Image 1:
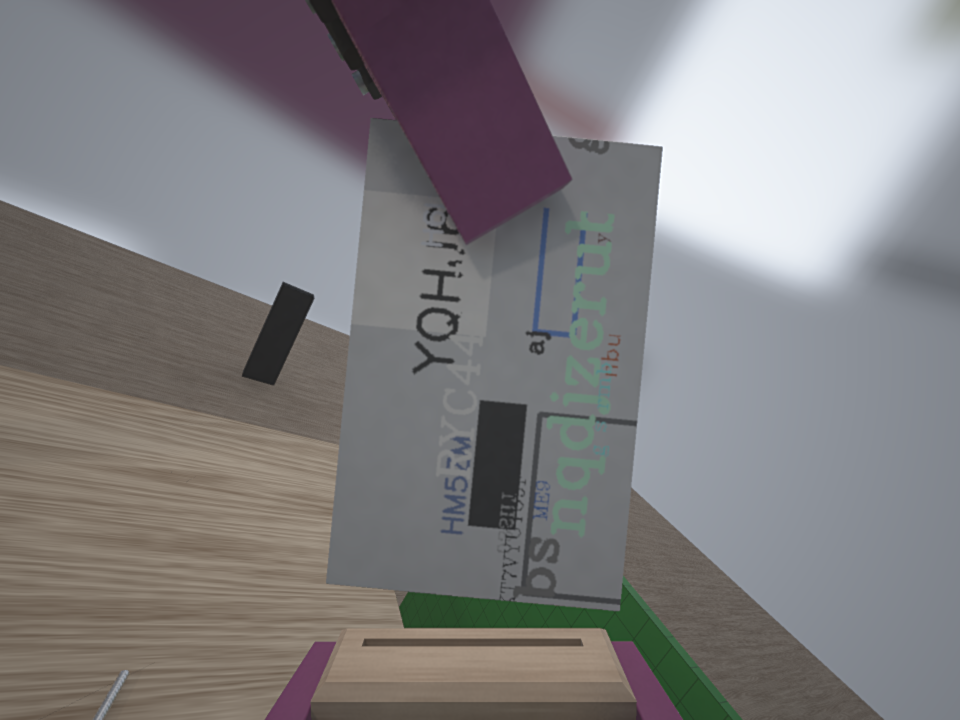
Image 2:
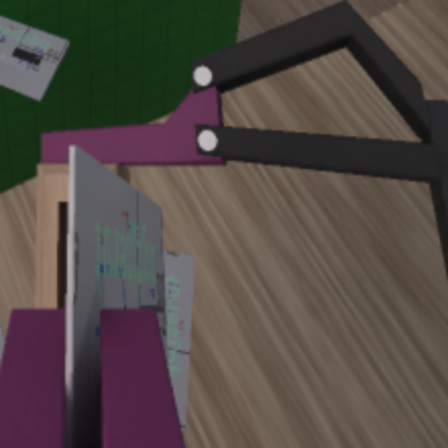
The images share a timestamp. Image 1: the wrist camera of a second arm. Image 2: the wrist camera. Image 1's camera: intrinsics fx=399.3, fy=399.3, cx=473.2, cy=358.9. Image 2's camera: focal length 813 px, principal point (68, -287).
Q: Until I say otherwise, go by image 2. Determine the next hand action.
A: Tilt the held plastic card's tail end 5 deg to the right and 5 deg toward the bottom of the picture, pivoting on its tip. Move the held plastic card 25 mm to the left. Then guide it straight in.
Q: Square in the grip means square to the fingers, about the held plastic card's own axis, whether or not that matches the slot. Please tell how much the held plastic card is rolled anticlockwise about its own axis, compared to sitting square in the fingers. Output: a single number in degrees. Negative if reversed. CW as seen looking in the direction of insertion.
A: -1
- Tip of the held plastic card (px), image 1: (472, 596)
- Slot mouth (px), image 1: (472, 642)
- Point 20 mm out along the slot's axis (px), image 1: (472, 567)
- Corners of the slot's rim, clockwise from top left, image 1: (364, 638), (580, 638), (583, 646), (361, 646)
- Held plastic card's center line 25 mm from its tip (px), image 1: (485, 461)
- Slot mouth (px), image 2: (62, 340)
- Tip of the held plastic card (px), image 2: (166, 365)
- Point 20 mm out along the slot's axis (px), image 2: (48, 354)
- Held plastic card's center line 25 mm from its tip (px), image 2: (147, 373)
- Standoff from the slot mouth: 30 mm
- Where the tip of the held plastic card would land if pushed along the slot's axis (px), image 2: (171, 342)
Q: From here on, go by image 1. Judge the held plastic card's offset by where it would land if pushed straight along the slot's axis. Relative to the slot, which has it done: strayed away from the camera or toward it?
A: toward
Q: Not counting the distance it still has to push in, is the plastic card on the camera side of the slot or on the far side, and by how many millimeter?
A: On the camera side, 25 mm.
